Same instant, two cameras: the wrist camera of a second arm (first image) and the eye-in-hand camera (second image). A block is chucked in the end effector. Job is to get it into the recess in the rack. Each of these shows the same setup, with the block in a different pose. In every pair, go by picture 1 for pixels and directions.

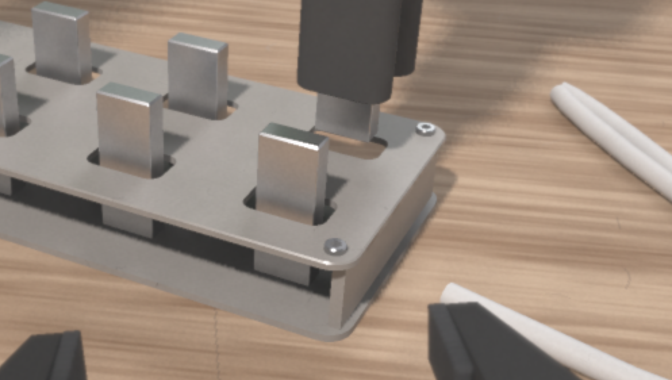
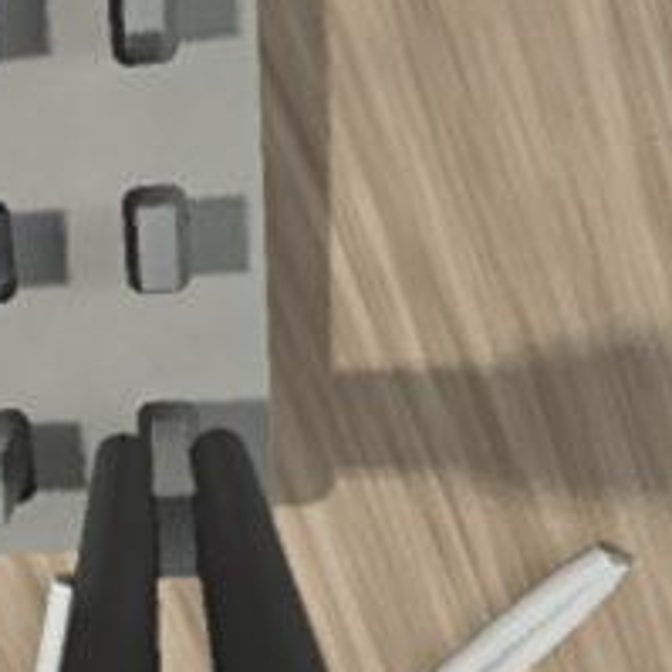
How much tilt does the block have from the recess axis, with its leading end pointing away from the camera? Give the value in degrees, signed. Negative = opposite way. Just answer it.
0
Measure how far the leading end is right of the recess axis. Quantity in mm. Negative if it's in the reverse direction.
0
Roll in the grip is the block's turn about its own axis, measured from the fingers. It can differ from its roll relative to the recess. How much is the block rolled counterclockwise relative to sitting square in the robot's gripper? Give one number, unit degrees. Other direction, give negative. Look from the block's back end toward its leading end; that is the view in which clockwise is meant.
0
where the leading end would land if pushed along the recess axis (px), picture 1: [345, 141]

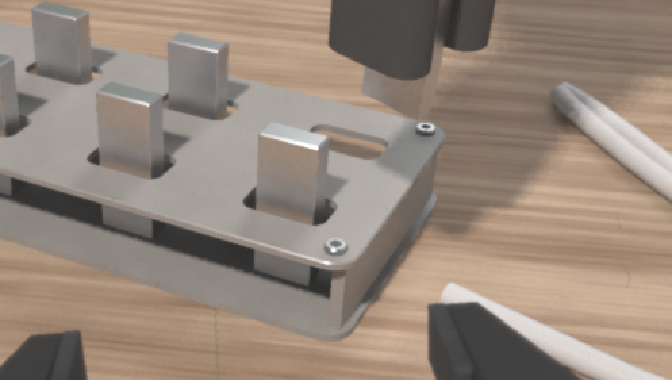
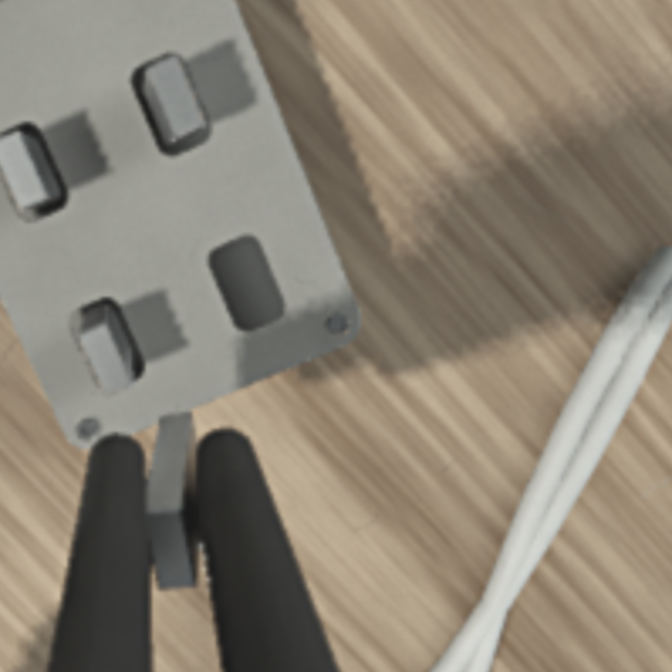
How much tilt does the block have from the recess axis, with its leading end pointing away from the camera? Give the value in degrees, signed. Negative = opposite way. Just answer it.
10
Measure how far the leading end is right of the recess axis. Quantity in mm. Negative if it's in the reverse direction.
11
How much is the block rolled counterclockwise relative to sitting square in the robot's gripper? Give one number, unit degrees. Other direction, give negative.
7
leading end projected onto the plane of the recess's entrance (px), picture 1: [384, 209]

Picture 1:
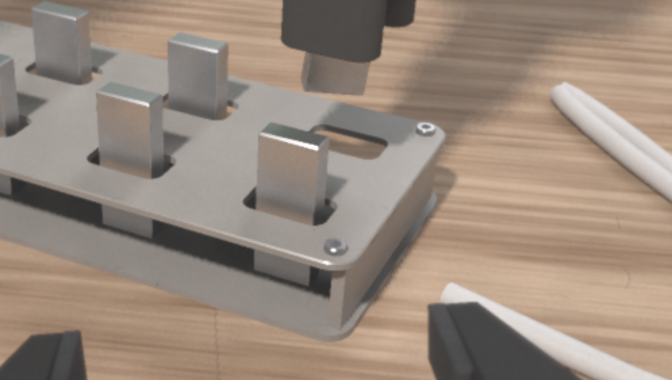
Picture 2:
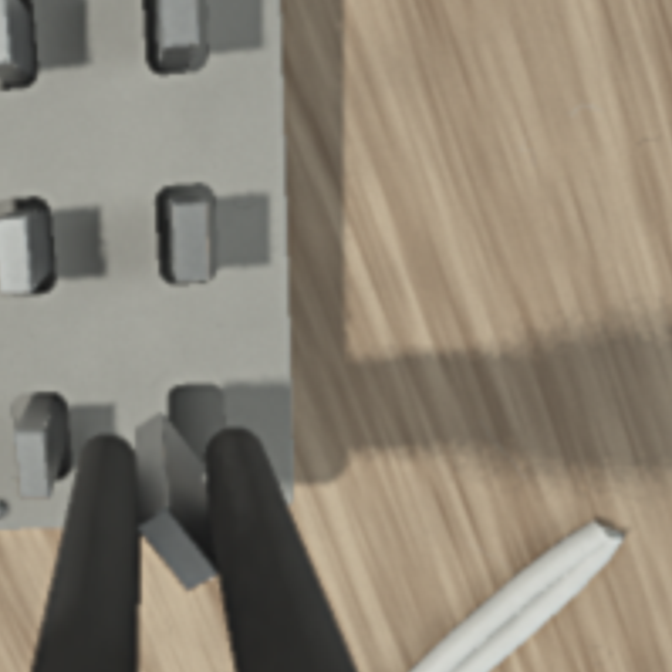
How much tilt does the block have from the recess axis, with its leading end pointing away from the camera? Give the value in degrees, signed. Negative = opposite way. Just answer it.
2
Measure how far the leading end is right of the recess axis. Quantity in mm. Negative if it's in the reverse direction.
-4
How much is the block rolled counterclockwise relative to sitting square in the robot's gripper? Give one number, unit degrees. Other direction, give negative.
31
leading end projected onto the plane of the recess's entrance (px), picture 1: [326, 150]
